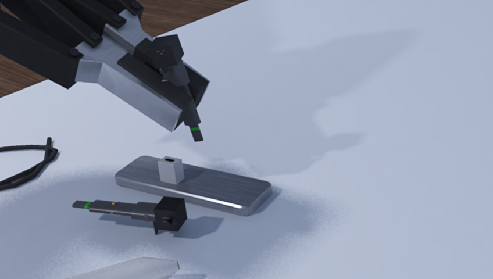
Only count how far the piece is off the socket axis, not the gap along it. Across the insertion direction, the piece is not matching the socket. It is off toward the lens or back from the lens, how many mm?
Toward the lens, 6 mm.
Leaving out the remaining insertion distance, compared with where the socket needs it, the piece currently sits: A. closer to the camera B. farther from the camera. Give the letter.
A
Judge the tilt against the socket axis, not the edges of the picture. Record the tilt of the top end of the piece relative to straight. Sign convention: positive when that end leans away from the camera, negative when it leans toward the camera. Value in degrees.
-4°
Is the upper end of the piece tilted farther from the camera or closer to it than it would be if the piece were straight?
closer
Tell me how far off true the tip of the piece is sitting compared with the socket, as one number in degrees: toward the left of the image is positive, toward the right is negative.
-11°
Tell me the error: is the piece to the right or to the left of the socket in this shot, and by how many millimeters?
To the right, 16 millimeters
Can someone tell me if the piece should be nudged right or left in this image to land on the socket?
It should be nudged left.
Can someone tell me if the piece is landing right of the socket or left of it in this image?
It's landing right of it.
